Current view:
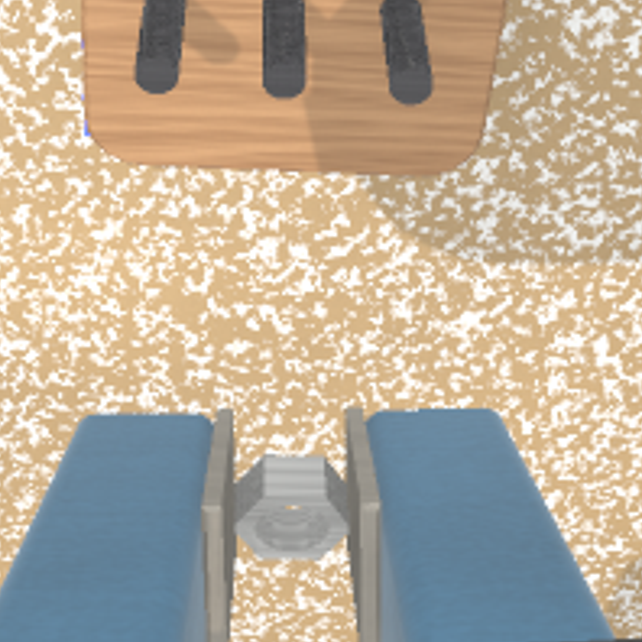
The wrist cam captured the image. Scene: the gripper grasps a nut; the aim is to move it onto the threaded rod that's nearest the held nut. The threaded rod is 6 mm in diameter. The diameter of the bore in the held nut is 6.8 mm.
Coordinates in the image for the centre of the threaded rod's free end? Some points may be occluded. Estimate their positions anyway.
[284, 82]

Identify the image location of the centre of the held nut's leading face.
[291, 486]

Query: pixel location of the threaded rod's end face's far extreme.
[284, 100]

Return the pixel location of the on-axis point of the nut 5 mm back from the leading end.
[292, 528]

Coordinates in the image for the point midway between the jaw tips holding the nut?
[290, 475]

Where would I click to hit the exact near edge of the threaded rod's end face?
[284, 63]

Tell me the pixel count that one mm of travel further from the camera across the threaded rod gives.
6.3

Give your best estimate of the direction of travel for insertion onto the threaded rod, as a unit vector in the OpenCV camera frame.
[-0.03, -0.66, 0.75]

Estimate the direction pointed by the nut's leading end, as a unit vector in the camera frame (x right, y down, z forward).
[-0.03, -0.66, 0.75]

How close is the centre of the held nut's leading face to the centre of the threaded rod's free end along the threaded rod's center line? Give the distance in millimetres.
66.9 mm

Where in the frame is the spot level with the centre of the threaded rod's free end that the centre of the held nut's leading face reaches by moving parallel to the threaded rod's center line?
[284, 81]

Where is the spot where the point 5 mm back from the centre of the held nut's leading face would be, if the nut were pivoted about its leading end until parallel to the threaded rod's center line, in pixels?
[292, 528]
